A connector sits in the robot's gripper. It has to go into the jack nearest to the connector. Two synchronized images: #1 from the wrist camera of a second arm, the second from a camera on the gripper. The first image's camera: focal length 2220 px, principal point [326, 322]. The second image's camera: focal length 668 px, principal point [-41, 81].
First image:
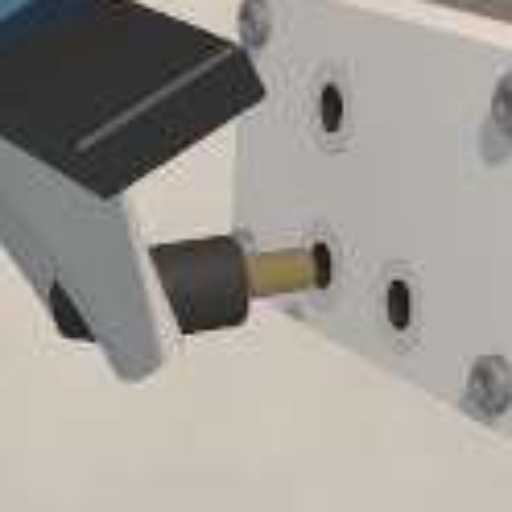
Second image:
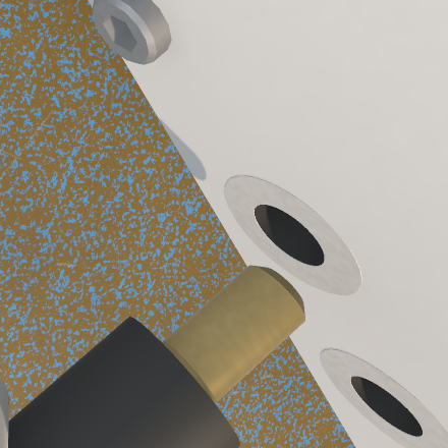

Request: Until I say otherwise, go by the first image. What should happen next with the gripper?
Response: Swing the connector's back end 5 degrees up in the image, pivoting on its tip. Shift the connector 0.0027 m farther from the camera. Then slide it straight in.
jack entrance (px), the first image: [321, 265]
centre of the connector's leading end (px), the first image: [309, 267]
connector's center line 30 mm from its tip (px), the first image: [86, 304]
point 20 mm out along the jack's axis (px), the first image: [176, 274]
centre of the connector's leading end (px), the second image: [282, 286]
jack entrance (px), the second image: [288, 234]
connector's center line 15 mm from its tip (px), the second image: [142, 413]
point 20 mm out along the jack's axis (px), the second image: [111, 412]
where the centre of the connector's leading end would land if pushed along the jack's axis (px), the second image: [307, 261]
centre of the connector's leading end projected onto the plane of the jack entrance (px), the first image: [331, 266]
